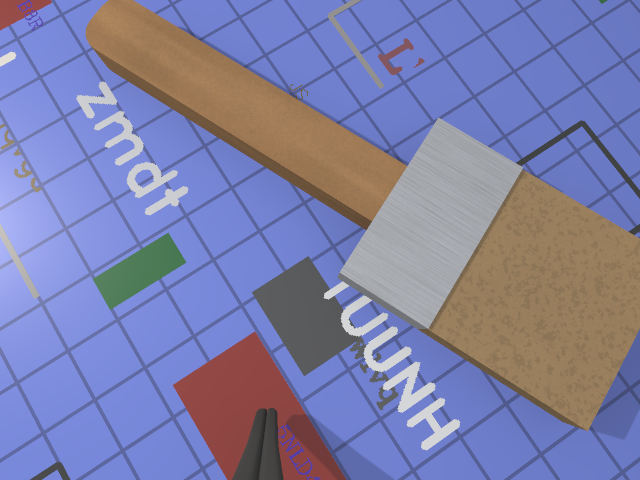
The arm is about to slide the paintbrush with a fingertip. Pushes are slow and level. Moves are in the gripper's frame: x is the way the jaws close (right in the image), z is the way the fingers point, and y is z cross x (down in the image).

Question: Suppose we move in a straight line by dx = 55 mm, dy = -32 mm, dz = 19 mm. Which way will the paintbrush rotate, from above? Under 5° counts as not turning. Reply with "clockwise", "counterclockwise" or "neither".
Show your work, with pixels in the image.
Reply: The push goes from (267, 414) to (472, 266).
In the image, it goes mostly right.
The center of mass is at (400, 207).
The push's line passes below the center of mass.
Pushing right, below the center of mass, turns it counterclockwise.
Answer: counterclockwise
